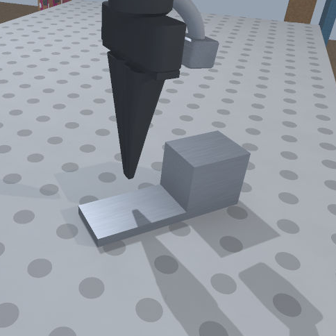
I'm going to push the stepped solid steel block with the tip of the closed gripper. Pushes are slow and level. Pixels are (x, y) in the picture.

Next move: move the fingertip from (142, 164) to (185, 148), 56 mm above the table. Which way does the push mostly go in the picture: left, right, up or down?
right

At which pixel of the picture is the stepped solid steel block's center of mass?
(189, 180)

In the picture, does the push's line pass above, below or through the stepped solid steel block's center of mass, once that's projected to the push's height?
Above it

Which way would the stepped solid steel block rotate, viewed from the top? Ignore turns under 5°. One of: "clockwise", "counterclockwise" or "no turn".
clockwise
